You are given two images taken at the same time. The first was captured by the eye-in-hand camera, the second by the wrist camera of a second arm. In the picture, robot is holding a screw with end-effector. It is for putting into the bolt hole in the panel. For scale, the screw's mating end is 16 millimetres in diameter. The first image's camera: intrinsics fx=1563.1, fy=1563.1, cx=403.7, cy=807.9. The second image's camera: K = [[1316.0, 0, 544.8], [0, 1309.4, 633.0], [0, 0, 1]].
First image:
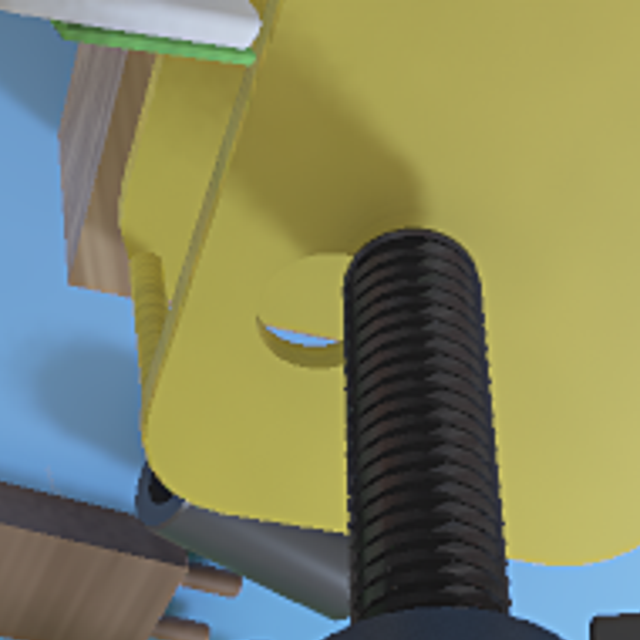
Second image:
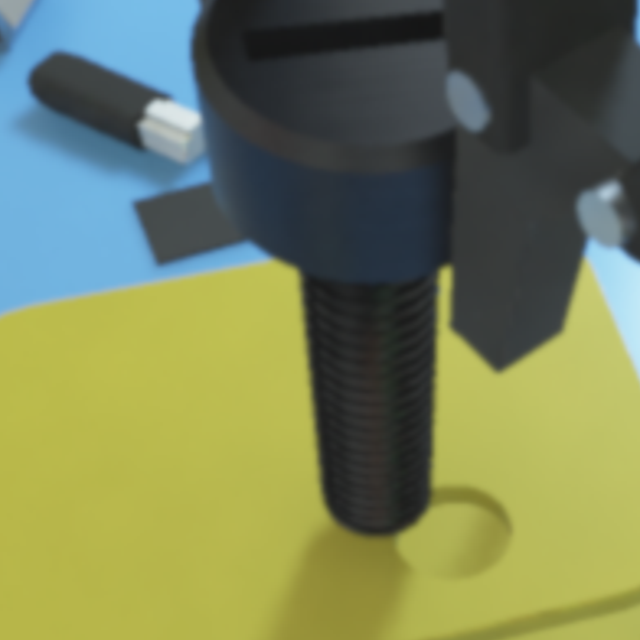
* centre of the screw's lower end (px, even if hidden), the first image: [411, 282]
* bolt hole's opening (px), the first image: [325, 313]
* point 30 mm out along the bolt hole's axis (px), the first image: [362, 495]
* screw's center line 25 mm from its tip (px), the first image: [420, 439]
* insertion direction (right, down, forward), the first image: [-0.16, -0.83, 0.54]
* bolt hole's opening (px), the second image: [453, 531]
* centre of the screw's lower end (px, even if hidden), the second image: [376, 492]
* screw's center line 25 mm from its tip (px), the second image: [373, 383]
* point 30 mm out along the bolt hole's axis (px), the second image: [441, 386]
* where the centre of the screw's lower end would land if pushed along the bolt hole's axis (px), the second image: [379, 508]
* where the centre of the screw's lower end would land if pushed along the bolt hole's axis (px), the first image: [406, 261]
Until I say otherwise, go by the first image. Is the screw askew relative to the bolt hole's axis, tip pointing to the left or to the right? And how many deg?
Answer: 7° right
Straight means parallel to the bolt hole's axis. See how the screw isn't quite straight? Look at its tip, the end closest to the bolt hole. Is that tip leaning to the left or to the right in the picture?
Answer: Right
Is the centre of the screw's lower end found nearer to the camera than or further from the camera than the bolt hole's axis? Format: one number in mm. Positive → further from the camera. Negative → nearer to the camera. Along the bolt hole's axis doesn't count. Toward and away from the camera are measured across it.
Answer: -4.4
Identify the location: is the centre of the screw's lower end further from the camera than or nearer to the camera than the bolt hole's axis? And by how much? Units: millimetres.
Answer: 4.4 mm nearer
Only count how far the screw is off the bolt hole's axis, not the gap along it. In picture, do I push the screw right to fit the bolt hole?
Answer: No
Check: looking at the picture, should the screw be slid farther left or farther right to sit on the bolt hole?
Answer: Farther left
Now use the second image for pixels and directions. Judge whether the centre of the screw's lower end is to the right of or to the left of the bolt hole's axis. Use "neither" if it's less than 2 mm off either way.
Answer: left
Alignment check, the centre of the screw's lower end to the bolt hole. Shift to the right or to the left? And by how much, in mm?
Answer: 10.0 mm right
